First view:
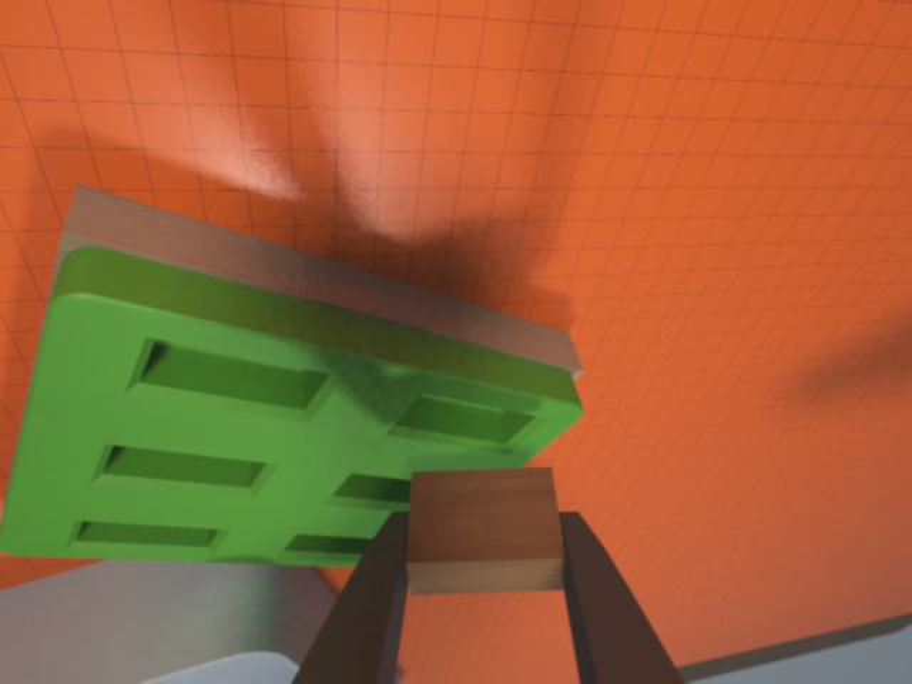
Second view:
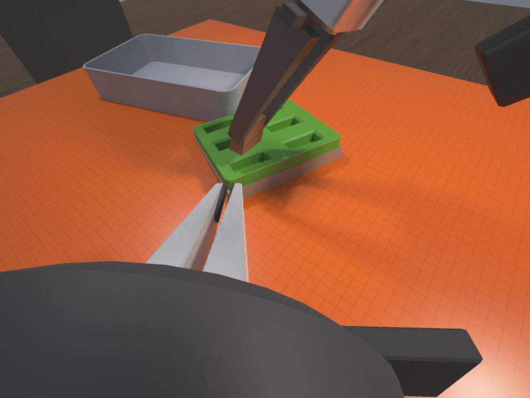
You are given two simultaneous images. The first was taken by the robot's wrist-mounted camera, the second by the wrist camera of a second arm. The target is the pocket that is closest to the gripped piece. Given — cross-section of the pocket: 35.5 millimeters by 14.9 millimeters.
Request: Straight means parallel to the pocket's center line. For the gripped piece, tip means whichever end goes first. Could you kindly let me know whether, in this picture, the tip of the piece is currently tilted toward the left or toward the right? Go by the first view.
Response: The tip is tilted toward the right.

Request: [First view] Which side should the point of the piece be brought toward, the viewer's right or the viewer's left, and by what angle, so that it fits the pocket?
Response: The viewer's left, 8°

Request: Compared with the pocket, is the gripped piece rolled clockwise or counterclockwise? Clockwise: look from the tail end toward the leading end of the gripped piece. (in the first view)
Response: counterclockwise

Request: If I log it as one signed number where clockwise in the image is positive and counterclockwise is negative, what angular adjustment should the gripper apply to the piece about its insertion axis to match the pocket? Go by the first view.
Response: 34°

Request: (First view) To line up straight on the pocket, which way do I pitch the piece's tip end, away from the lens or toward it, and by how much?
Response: Toward the lens, 14°

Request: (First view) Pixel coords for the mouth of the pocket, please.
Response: (469, 426)

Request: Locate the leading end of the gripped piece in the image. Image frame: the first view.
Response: (482, 486)

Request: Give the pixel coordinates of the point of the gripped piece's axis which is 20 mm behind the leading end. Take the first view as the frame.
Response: (485, 559)

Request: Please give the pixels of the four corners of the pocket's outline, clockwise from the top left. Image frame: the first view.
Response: (425, 399), (539, 421), (506, 450), (395, 432)

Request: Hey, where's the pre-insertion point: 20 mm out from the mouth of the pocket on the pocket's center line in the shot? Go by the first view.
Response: (486, 497)

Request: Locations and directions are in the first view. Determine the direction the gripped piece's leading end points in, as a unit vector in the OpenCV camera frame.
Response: [0.00, -0.62, 0.78]

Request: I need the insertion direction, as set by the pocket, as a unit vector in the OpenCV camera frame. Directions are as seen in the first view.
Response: [-0.18, -0.76, 0.62]

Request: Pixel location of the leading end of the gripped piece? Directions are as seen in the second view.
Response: (245, 144)

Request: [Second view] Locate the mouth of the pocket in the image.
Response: (249, 160)

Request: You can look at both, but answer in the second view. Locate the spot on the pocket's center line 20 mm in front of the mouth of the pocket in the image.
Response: (246, 141)

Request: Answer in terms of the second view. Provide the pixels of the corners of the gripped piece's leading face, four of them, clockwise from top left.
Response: (229, 149), (249, 135), (261, 140), (241, 155)

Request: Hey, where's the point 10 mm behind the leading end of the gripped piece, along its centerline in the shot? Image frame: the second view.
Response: (247, 134)

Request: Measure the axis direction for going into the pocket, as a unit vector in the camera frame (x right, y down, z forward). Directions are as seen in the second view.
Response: [0.08, 0.69, 0.72]

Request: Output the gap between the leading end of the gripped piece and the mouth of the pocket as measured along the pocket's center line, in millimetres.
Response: 16.4 mm

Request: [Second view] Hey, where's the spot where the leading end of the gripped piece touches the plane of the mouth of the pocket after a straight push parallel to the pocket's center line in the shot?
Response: (248, 159)

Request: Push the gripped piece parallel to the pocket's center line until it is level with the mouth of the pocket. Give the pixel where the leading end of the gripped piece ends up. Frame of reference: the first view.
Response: (468, 428)

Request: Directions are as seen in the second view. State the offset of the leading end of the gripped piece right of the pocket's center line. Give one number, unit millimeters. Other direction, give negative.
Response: -0.7

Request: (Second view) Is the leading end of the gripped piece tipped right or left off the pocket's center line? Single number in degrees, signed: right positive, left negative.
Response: -16

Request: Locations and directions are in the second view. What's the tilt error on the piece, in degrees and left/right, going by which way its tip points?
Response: 16° left
